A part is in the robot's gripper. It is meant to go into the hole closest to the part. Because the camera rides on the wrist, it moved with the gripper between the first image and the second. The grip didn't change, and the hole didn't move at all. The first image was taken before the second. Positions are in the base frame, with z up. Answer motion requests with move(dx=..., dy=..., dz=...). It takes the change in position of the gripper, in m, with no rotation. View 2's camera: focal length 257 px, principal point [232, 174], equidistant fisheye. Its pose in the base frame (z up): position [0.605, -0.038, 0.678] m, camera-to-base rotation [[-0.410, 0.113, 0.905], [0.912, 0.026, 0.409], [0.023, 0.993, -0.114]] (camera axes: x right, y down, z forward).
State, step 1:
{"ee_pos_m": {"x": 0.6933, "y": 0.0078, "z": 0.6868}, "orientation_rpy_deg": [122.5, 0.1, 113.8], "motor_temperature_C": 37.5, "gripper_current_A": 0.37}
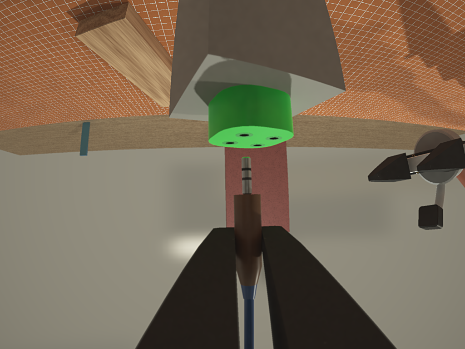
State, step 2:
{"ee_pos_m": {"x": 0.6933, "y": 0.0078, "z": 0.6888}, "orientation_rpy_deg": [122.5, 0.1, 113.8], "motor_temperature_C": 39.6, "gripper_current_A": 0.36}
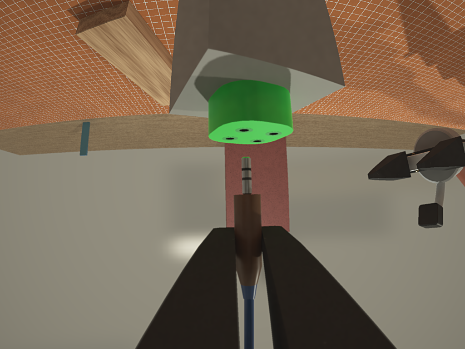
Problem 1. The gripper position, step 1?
{"x": 0.6933, "y": 0.0078, "z": 0.6868}
